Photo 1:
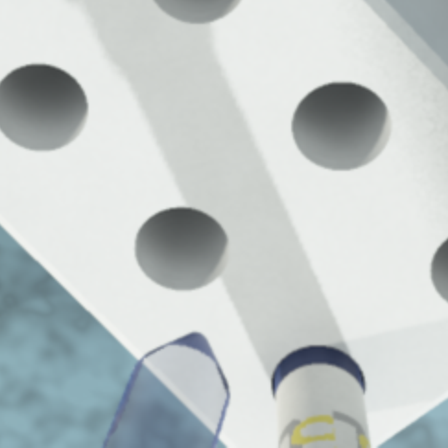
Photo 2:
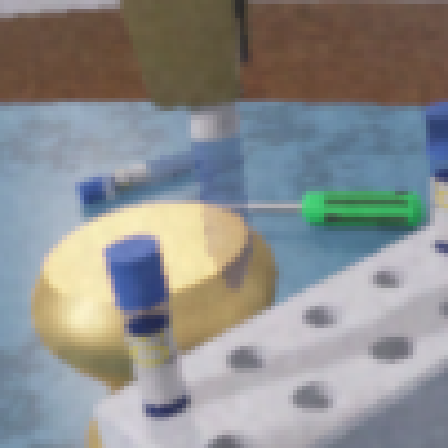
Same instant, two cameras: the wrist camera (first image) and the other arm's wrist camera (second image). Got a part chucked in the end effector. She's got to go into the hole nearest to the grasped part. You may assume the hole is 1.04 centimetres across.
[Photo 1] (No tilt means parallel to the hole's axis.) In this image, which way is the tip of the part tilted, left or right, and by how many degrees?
Right, 10 degrees

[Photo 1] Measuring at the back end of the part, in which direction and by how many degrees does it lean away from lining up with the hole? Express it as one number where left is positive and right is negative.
+10°

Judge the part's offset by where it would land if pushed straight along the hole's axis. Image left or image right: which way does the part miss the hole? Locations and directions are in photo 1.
Image right

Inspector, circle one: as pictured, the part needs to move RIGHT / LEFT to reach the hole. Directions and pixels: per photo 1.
Left

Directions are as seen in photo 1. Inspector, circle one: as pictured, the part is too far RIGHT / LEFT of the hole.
Right
